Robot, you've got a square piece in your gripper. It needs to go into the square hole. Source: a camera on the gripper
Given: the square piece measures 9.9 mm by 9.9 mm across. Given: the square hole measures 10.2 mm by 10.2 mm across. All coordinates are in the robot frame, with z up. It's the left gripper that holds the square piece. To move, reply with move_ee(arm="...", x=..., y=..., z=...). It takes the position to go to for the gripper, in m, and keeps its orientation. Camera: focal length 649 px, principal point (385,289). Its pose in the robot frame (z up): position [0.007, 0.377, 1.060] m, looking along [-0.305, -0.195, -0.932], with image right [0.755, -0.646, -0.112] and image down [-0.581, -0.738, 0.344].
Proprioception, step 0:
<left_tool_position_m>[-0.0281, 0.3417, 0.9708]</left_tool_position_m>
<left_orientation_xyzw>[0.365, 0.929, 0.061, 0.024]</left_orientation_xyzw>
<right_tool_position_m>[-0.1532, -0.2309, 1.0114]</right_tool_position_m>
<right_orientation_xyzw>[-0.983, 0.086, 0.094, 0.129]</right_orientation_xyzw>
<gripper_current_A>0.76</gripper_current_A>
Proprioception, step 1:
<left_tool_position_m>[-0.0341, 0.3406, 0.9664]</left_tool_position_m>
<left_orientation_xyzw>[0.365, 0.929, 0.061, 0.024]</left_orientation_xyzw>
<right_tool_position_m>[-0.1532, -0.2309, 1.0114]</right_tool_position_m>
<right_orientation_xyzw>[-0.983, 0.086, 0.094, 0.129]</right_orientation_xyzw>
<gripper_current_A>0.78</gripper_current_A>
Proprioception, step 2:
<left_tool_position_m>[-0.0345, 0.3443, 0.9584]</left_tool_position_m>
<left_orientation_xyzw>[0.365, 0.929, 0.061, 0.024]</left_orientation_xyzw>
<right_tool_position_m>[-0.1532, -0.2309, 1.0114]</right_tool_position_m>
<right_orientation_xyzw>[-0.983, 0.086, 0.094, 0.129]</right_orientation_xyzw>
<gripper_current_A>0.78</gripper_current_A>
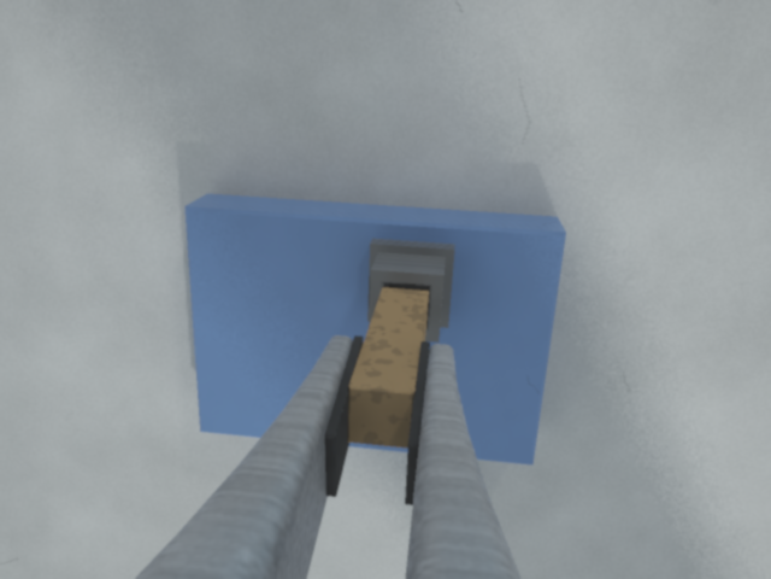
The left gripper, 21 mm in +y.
move_ee(arm="left", x=-0.0345, y=0.3653, z=0.9584)
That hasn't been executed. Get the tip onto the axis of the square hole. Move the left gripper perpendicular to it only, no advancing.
move_ee(arm="left", x=-0.0344, y=0.3443, z=0.9584)
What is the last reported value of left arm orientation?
[0.365, 0.929, 0.061, 0.024]
